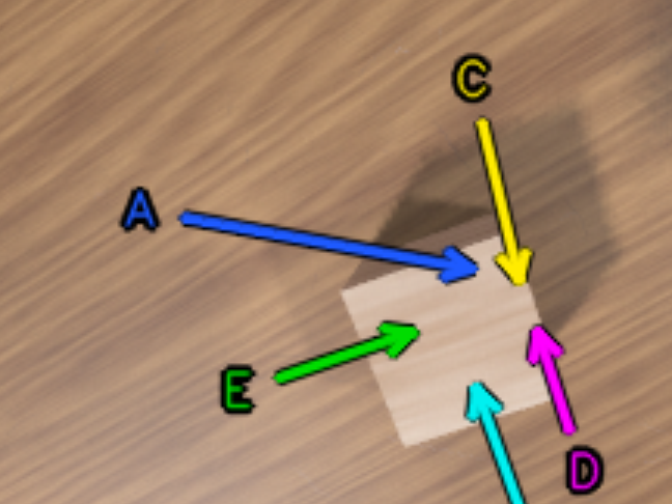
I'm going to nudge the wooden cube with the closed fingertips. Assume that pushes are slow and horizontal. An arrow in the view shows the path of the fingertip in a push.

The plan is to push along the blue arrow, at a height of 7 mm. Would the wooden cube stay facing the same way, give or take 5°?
No

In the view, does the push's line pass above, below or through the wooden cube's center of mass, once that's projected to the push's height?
Above it

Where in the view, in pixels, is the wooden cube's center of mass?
(455, 323)

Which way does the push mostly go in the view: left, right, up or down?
right

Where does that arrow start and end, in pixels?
From (185, 218) to (471, 268)
